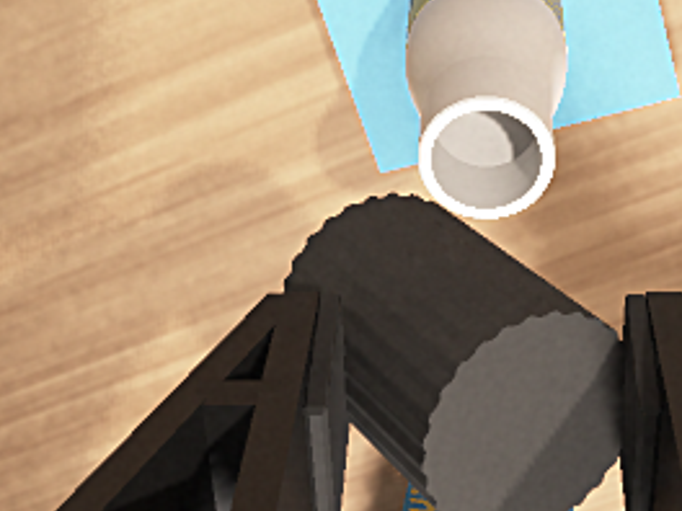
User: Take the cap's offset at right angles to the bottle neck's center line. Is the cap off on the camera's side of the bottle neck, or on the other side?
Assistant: the camera's side
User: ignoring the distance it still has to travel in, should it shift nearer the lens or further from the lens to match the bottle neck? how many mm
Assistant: further from the lens, 3 mm
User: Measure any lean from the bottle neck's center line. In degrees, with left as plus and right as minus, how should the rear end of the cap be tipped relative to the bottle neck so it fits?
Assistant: +30°
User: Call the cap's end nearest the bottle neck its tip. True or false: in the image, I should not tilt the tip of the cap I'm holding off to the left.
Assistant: True
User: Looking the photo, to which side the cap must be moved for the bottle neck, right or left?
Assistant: Right
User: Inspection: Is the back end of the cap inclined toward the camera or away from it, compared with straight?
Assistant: The back end is inclined 8° toward the camera.
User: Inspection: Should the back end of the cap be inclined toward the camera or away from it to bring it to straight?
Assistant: The back end should be inclined 8° away from the camera.
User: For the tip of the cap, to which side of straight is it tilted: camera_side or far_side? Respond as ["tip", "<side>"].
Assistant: ["tip", "far_side"]
